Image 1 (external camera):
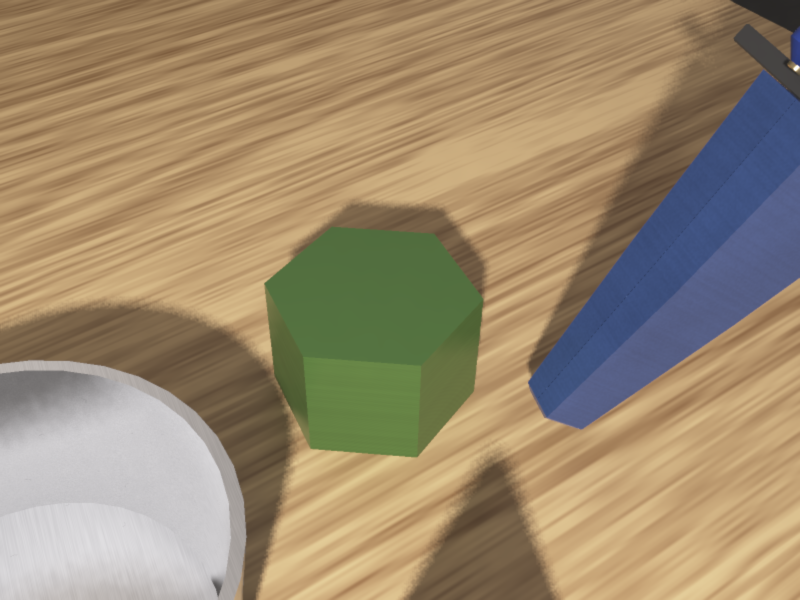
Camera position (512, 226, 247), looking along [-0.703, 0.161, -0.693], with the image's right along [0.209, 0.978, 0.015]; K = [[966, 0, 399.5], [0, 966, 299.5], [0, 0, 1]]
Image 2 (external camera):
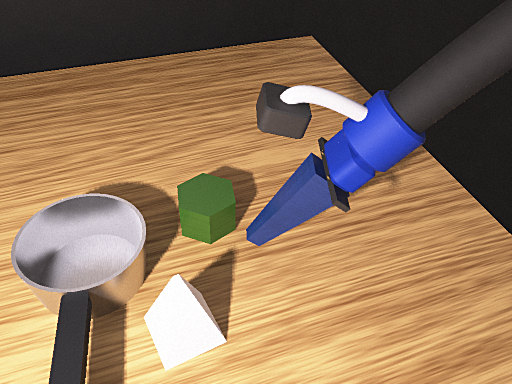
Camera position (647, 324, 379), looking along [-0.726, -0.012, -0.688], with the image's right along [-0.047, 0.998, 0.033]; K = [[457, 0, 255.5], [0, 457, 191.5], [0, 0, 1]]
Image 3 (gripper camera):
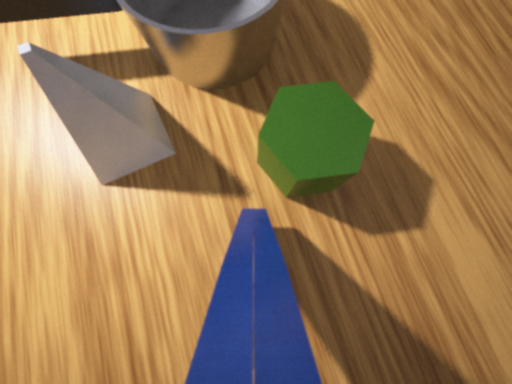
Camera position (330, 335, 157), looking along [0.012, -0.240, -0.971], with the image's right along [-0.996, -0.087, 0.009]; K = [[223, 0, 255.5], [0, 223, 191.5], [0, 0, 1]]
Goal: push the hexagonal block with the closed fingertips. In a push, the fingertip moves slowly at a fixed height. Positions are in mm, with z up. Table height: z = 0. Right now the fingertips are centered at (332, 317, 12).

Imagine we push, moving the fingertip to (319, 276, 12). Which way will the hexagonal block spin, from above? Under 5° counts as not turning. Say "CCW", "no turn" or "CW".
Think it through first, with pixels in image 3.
The push goes from (253, 218) to (277, 161).
In image 3, it goes mostly up.
The center of mass is at (308, 144). Projected to the push's height, it's at (304, 150).
The push's line passes left of the center of mass.
Pushing up, left of the center of mass, turns it clockwise.
Answer: CW

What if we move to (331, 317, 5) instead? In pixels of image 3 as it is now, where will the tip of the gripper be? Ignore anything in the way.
(254, 220)

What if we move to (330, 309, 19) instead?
(256, 205)

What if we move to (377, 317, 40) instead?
(169, 204)
